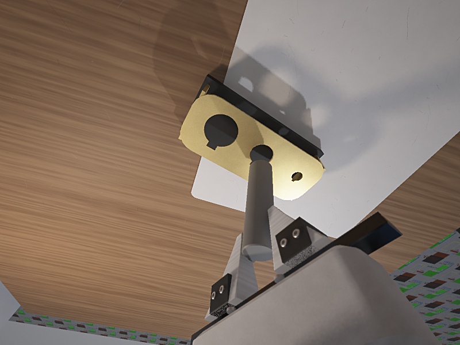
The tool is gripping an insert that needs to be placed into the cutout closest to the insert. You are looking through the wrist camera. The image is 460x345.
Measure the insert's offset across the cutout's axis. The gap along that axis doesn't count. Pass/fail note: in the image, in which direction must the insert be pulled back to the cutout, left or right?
Right
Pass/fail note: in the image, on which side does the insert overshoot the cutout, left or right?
Left
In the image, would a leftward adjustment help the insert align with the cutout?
No
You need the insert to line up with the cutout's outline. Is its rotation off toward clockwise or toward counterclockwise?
It's off toward counterclockwise.
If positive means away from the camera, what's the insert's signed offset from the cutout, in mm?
+6.4 mm
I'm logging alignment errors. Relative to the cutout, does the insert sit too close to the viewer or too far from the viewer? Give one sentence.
It sits too far from the viewer.
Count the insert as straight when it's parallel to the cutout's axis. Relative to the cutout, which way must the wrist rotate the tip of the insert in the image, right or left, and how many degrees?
Left, 6 degrees
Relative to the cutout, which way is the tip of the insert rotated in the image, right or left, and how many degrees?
Right, 6 degrees
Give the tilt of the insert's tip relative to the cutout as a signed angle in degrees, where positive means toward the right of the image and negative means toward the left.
+6°
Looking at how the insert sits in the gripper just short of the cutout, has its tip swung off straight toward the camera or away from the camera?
Its tip has swung 6° toward the camera.
